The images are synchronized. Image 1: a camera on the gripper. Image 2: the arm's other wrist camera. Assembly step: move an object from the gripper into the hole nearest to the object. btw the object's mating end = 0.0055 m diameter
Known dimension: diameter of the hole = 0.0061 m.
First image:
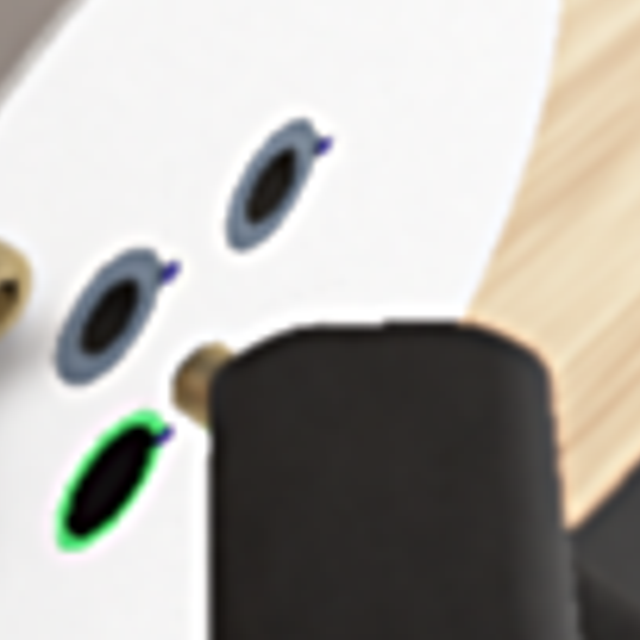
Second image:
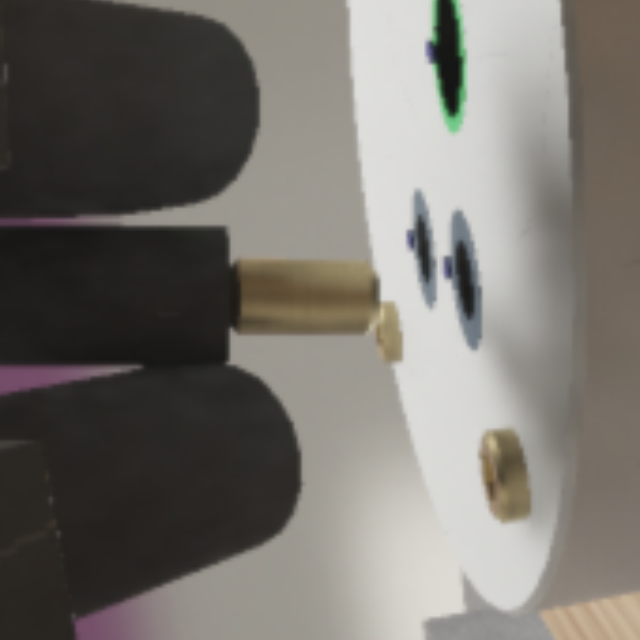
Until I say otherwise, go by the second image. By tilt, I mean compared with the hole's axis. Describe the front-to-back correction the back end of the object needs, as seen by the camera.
Leaning away from the camera
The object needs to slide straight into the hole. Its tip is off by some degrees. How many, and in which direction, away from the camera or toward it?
1.7 degrees, away from the camera.
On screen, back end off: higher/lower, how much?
Higher, 6.7°
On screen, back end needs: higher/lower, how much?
Lower, 6.7°
